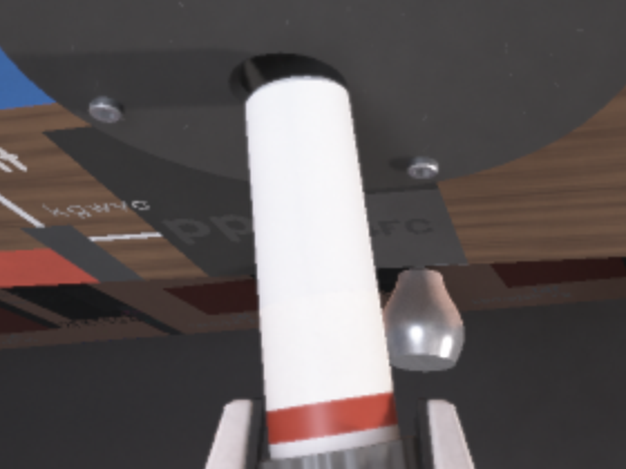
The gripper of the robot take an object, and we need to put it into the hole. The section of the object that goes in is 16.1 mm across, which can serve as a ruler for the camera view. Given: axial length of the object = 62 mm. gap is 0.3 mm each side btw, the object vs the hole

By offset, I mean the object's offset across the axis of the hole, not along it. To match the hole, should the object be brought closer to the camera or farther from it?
Farther
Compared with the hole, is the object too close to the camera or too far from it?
Too close
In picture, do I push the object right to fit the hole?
No
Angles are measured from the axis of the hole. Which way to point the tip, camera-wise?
Away from the camera.
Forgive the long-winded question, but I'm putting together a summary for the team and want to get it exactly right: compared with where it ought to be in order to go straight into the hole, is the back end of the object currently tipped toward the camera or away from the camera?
Away
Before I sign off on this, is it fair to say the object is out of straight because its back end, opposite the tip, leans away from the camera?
Yes
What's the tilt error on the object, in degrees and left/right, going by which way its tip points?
12° left
